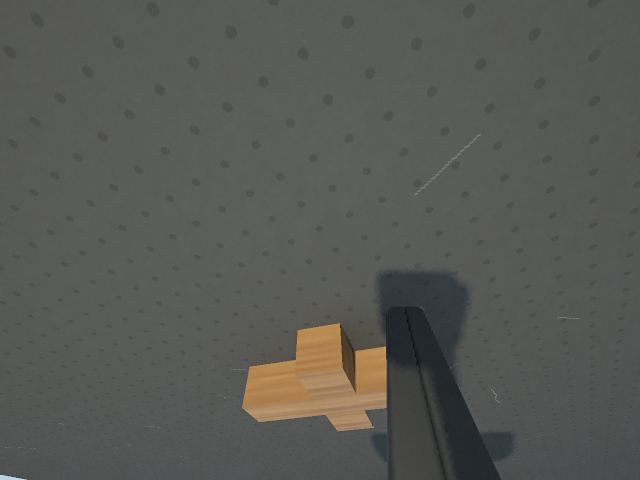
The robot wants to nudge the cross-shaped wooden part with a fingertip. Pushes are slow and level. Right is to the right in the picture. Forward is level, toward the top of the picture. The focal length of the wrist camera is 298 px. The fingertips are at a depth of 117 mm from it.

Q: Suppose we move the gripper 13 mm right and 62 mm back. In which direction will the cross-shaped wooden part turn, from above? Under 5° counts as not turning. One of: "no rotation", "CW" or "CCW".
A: CW

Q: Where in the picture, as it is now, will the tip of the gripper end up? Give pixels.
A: [405, 380]

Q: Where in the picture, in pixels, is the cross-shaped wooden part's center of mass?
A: [338, 383]

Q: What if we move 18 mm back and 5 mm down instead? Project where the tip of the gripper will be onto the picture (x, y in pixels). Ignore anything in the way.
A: [393, 324]

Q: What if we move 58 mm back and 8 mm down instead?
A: [380, 362]
